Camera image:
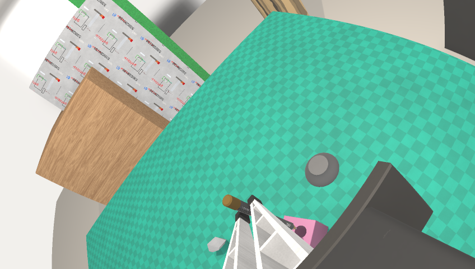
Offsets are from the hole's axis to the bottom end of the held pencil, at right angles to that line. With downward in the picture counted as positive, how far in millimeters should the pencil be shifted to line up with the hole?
+1.7 mm
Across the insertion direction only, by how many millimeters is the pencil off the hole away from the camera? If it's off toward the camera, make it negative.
+4.2 mm
